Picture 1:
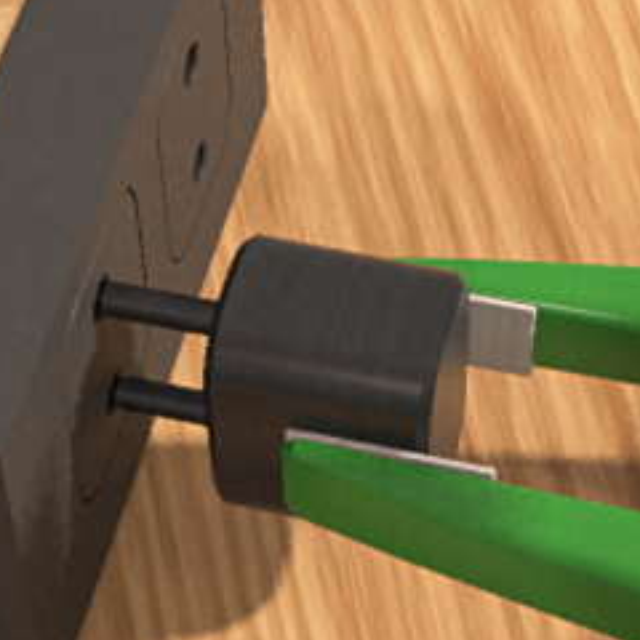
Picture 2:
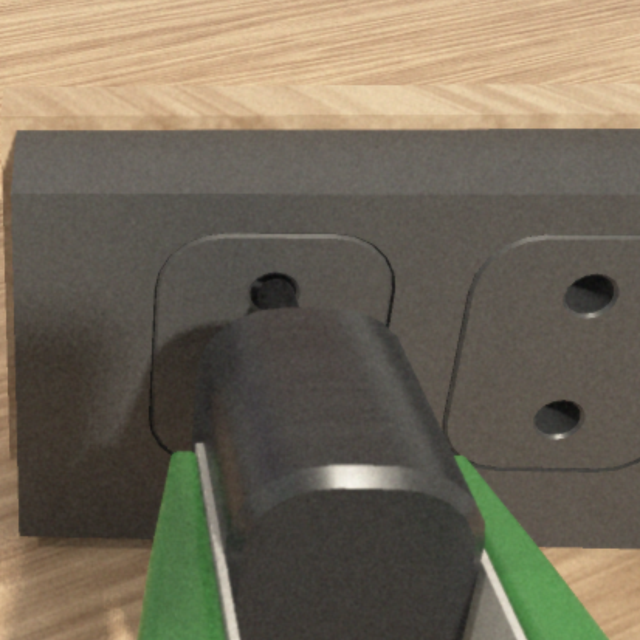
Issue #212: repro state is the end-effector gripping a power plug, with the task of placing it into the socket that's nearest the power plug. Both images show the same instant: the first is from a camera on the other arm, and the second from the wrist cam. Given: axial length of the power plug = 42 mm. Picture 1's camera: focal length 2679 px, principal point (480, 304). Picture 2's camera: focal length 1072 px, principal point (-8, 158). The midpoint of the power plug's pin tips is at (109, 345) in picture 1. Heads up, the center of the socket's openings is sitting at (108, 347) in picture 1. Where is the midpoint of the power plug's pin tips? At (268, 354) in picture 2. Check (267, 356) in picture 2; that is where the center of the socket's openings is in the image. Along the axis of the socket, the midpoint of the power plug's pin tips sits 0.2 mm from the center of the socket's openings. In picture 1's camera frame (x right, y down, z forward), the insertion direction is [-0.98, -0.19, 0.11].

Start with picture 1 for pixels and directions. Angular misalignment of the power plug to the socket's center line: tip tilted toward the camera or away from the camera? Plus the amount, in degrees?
0 degrees
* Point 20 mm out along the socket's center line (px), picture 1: (269, 379)
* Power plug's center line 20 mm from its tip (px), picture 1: (270, 376)
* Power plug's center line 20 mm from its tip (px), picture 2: (299, 463)
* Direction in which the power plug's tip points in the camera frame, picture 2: [0.06, -0.44, 0.90]
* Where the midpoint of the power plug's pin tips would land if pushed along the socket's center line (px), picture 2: (267, 353)
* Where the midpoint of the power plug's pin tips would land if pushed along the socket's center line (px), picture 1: (108, 344)

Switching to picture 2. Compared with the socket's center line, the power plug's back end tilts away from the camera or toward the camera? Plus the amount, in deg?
0 degrees

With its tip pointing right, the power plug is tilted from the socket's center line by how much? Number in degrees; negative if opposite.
0
